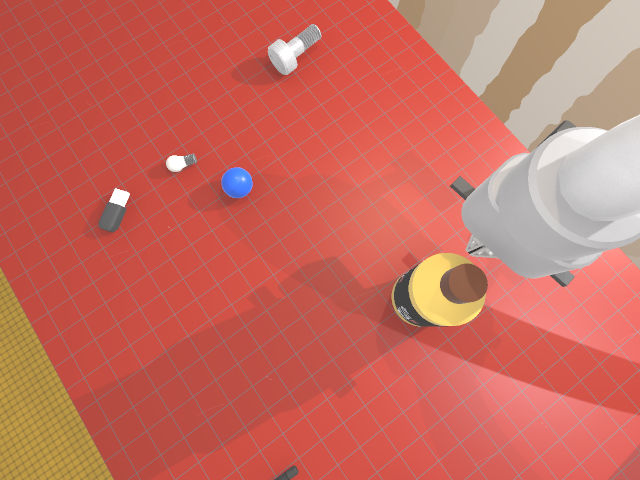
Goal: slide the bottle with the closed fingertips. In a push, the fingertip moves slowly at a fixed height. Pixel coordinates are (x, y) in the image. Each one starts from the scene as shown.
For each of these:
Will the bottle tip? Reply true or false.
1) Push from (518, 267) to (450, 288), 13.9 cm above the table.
true
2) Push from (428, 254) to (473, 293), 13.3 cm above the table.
true
